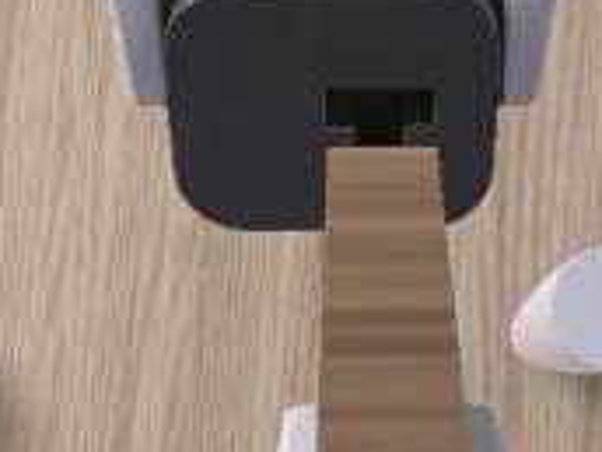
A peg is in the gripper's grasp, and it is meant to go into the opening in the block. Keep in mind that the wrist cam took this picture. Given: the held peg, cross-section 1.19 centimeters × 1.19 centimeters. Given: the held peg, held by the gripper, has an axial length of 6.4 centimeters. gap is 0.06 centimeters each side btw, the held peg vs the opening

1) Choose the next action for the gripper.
It's lined up and straight, so push it straight in.
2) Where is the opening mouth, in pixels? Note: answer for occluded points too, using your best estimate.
(379, 140)
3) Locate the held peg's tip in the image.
(381, 192)
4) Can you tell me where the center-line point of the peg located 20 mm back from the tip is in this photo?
(385, 290)
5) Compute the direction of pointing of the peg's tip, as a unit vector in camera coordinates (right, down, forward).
[0.00, -0.56, 0.83]
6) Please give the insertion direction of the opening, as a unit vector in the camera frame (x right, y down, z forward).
[0.00, -0.56, 0.83]
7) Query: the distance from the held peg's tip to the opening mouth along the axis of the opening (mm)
13.0
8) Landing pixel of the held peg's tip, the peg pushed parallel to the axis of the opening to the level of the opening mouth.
(379, 140)
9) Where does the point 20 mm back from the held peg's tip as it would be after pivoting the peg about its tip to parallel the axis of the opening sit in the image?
(385, 290)
